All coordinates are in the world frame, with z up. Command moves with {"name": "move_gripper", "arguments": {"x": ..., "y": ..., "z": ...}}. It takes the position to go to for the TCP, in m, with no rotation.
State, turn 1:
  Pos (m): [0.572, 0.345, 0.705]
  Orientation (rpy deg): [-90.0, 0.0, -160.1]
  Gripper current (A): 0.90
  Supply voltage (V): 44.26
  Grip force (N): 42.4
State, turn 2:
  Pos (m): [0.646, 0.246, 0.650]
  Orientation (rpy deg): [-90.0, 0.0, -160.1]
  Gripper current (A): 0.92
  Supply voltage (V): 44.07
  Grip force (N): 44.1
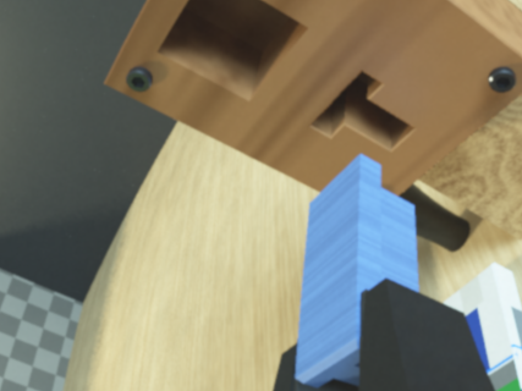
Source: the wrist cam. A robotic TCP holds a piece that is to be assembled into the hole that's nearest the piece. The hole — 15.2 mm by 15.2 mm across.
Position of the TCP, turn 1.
[0.572, 0.345, 0.705]
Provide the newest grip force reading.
44.1 N
